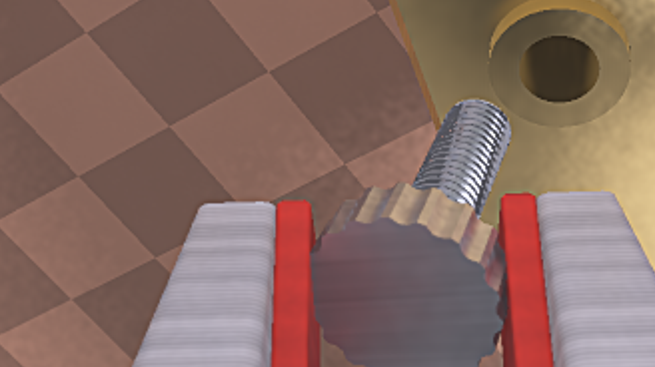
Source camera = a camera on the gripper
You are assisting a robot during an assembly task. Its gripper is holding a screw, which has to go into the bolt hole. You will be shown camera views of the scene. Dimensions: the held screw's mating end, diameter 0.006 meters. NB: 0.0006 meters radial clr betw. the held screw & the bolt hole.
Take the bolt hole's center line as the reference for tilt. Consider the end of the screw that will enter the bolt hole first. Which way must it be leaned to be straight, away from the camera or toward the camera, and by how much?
Toward the camera, 5°

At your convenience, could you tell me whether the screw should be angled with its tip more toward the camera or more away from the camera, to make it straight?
Toward

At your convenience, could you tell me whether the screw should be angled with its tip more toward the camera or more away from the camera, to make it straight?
Toward

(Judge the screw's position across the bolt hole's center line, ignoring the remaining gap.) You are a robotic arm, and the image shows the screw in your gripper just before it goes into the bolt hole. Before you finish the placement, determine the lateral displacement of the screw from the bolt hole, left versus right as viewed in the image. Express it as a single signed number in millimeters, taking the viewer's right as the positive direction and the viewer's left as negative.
-7 mm

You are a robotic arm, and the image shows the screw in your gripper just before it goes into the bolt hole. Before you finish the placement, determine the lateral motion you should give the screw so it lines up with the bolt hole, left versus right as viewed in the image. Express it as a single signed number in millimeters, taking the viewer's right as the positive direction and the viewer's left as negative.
+7 mm

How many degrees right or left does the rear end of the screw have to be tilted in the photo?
10° right.

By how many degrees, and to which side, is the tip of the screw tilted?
10° to the right
